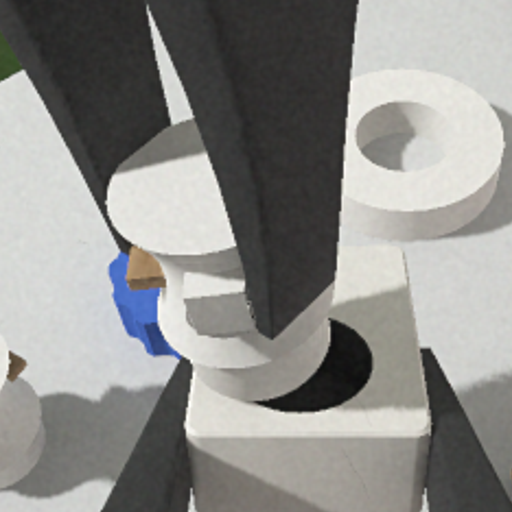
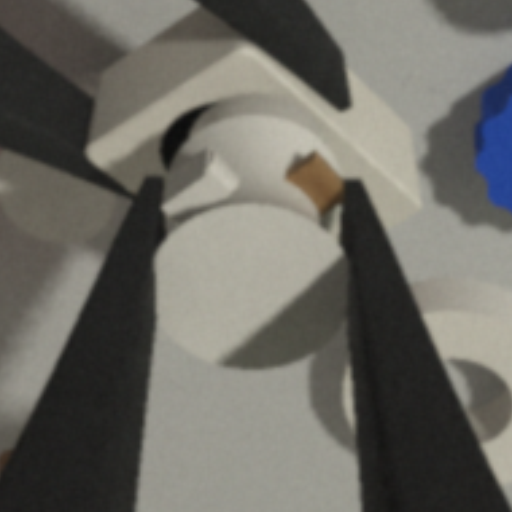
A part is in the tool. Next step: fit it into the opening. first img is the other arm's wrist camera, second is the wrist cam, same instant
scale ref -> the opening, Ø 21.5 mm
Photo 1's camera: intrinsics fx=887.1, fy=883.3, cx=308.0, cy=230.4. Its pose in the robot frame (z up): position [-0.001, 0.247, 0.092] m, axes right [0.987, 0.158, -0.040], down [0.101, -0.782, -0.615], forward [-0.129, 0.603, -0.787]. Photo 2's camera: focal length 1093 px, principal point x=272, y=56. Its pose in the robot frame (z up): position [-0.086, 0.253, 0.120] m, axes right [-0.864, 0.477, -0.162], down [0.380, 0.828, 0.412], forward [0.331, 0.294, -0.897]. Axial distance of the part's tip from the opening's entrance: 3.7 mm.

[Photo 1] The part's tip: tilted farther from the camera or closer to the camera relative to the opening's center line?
Farther

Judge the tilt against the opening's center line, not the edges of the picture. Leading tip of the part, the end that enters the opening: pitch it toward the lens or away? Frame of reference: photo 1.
Toward the lens

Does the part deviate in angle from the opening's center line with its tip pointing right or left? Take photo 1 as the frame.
Right

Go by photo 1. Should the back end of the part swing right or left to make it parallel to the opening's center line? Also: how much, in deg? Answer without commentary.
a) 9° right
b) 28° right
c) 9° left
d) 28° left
a

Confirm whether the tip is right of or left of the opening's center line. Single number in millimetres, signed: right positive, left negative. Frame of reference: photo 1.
-5.8

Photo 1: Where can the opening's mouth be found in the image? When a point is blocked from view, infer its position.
x=300, y=360

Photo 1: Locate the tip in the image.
x=261, y=343

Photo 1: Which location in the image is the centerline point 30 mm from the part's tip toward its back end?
x=215, y=202

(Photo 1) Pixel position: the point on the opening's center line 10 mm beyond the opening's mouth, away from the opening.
x=299, y=309

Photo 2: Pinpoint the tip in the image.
x=256, y=151

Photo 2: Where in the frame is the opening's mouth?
x=230, y=152

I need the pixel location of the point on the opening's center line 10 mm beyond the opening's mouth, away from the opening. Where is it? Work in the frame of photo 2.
x=228, y=200

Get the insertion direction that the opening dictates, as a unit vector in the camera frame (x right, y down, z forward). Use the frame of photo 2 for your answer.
[0.00, -0.64, 0.77]

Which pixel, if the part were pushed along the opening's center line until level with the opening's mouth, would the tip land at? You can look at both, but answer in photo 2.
x=257, y=134

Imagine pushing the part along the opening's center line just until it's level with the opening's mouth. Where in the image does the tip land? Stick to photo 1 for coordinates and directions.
x=262, y=362

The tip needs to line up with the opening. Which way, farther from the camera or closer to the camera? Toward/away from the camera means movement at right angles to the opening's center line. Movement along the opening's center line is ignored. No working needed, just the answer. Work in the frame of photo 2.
Farther

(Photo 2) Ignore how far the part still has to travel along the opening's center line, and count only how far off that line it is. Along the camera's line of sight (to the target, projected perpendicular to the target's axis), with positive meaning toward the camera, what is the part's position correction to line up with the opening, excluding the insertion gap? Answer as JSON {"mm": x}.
{"mm": -4.1}
